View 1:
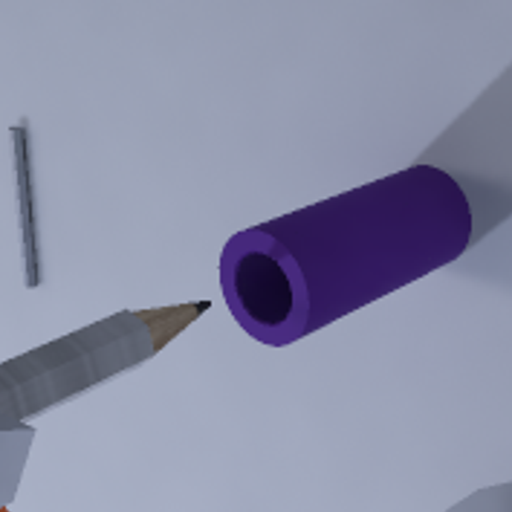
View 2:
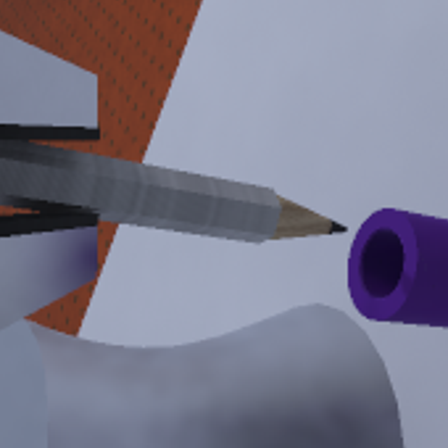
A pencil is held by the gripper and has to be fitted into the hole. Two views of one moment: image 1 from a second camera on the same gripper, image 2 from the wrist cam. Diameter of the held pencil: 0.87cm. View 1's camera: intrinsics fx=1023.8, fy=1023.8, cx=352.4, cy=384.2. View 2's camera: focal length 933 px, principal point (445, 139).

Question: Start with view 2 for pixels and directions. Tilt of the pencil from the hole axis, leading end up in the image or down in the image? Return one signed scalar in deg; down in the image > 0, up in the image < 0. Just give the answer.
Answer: 0
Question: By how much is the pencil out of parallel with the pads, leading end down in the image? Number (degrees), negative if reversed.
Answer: 11
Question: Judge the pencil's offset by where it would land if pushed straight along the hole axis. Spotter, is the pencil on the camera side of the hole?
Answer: No
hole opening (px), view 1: (262, 289)
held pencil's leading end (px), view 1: (209, 303)
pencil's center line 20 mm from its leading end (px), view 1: (104, 351)
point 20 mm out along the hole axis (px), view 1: (163, 332)
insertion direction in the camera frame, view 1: [0.62, -0.37, 0.69]
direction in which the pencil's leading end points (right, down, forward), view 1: [0.63, -0.39, 0.68]
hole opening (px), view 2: (380, 263)
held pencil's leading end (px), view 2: (345, 229)
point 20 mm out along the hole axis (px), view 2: (276, 248)
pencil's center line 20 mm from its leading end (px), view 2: (235, 210)
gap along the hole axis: 6.5 mm
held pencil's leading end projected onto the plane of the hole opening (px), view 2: (377, 235)
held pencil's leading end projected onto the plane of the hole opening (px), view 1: (240, 289)
